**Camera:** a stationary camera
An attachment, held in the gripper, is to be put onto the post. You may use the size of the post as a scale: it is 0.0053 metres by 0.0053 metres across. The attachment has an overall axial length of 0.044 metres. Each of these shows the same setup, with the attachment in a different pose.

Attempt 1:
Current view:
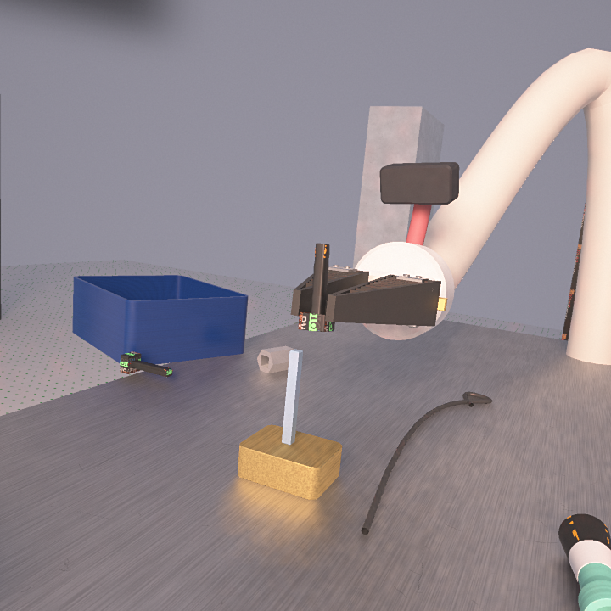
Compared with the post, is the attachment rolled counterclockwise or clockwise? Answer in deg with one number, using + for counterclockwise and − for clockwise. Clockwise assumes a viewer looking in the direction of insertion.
0
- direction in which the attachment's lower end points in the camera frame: [-0.08, 1.00, 0.01]

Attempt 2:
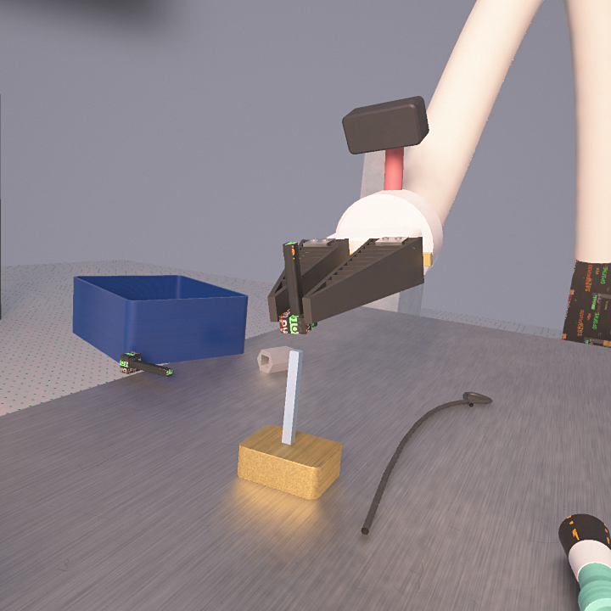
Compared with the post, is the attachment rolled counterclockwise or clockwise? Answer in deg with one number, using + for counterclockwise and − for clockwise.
1
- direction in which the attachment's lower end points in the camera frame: [0.10, 0.95, 0.28]

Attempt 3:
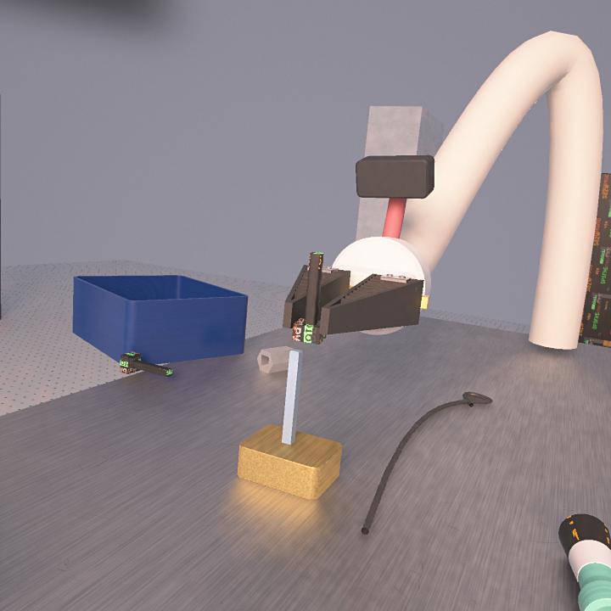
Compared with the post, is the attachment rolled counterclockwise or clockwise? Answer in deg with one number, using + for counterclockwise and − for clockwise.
10
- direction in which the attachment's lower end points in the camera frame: [-0.08, 0.97, 0.21]
